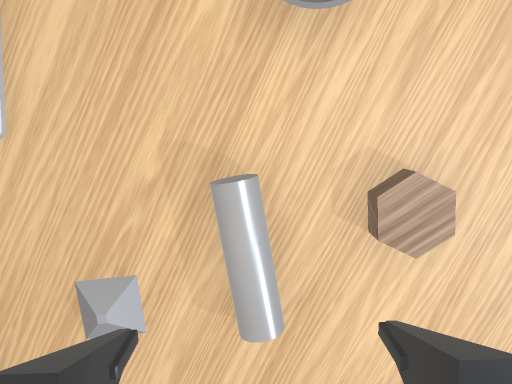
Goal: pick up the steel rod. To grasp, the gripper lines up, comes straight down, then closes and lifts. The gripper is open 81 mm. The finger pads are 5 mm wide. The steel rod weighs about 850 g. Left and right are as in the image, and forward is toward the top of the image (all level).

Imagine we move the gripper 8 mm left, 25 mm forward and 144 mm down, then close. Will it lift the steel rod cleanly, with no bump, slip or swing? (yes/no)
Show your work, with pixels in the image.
Open fingertips: (187, 190) and (301, 187)
Their height above the table: 16 mm
Way in: clear.
The fingers overlap it by 19 mm from their tips.
Width at the pads: 34 mm
Once gripped, the pads press on it about 5° from head-on.
Weight: about 850 g
Center of mass: (248, 256), 50 mm horizontally from the middle of where it's gripped
That's more twist than the pads can resist.
Answer: no
